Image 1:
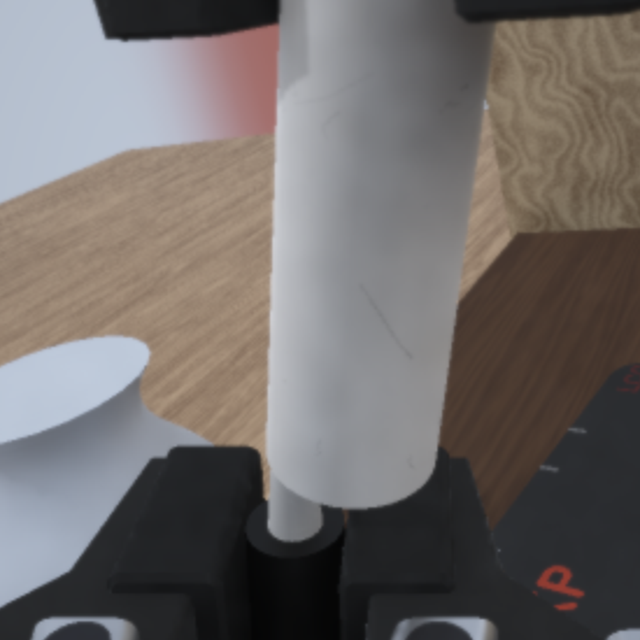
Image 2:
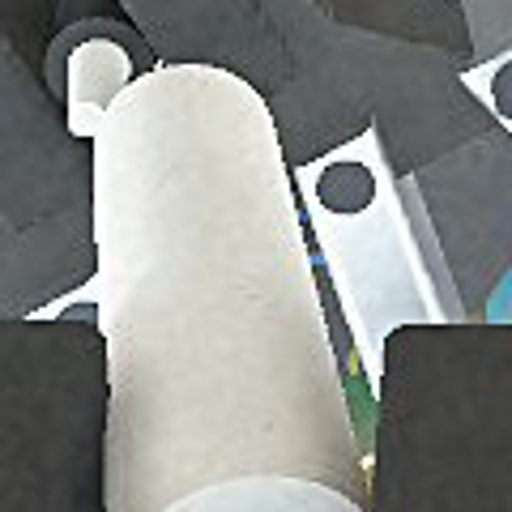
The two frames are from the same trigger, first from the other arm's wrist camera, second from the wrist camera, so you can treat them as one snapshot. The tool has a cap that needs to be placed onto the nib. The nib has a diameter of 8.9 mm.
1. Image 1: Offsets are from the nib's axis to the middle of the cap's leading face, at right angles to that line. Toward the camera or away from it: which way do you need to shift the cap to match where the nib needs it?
Away

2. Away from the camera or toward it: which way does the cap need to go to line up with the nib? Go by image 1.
away

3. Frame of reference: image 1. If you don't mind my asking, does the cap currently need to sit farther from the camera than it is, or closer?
farther

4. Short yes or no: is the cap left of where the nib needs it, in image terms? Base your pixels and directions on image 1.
No

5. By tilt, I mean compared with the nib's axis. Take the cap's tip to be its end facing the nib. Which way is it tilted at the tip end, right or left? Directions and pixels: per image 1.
left

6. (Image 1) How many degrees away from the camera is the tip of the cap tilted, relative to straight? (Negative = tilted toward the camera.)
4.1°
